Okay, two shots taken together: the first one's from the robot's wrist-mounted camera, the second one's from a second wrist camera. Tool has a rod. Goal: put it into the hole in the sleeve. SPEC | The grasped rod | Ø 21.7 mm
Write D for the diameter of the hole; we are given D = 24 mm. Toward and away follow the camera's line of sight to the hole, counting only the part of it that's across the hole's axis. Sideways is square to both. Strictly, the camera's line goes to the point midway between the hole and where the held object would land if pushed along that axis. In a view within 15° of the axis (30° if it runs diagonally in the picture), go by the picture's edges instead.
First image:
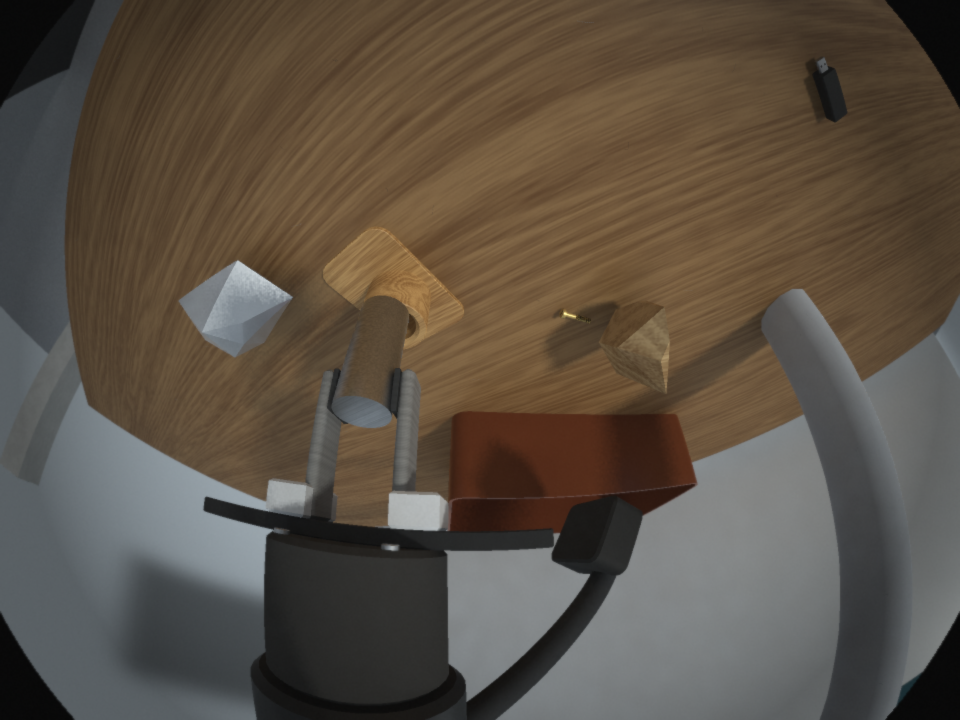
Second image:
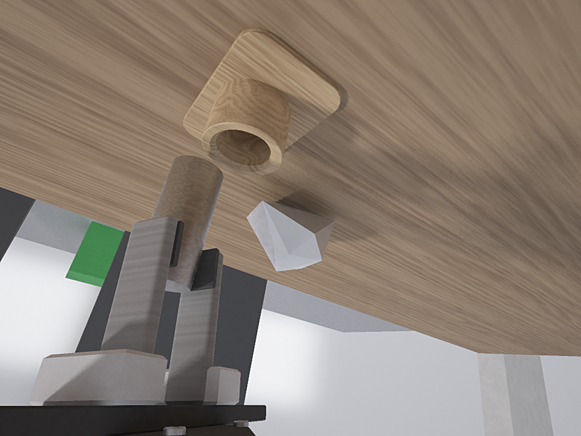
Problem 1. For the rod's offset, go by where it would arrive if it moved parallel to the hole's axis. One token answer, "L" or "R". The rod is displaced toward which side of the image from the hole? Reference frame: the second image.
L
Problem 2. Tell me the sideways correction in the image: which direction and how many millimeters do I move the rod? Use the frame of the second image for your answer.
Right, 15.1 mm
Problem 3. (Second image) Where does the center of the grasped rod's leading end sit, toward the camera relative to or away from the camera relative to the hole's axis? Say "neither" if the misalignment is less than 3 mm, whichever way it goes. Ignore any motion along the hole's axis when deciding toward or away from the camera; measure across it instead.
away
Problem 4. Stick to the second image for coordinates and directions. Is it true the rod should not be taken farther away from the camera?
Yes
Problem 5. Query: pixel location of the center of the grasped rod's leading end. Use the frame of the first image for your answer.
(384, 314)
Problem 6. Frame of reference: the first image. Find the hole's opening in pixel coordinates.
(391, 327)
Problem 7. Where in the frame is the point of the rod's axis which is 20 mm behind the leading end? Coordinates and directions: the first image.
(376, 348)
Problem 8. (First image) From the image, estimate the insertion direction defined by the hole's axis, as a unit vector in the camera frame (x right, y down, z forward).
[-0.01, -0.78, 0.63]
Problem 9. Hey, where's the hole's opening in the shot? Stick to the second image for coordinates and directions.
(242, 152)
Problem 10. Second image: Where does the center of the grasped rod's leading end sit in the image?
(198, 171)
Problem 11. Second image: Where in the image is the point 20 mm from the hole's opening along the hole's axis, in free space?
(231, 192)
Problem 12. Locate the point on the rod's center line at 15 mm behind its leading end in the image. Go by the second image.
(188, 201)
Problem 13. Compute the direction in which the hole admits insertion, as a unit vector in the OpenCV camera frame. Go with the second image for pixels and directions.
[0.15, -0.89, 0.44]
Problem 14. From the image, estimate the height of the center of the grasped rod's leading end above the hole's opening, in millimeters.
9.7 mm
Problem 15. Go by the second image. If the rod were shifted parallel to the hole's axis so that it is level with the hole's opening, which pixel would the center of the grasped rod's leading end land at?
(204, 153)
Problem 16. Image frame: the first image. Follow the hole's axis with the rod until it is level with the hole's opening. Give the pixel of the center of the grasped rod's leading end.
(388, 299)
